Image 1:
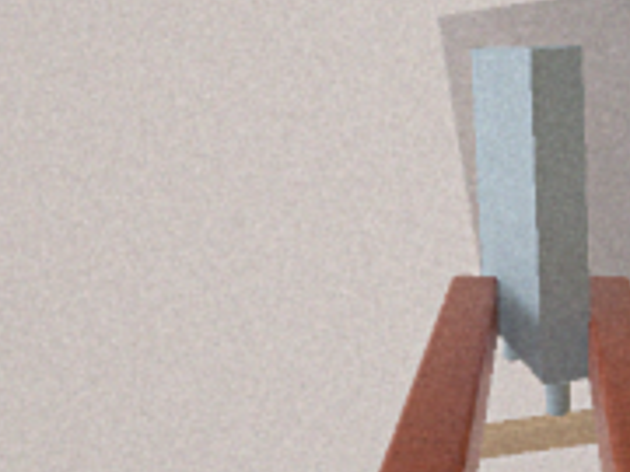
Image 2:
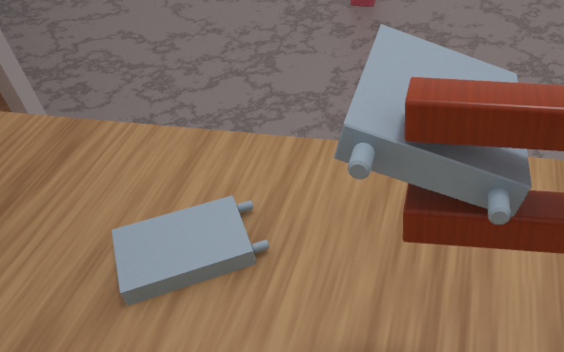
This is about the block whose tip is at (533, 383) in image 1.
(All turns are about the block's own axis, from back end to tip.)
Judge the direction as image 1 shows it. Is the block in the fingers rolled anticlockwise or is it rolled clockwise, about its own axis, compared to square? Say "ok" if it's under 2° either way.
anticlockwise
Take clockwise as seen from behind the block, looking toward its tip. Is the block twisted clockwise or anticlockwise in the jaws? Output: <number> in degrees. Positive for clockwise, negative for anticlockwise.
-18
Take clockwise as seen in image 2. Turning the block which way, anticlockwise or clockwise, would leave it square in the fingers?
anticlockwise
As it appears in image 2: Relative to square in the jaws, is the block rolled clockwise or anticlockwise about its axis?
clockwise
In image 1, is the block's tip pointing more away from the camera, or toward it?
away
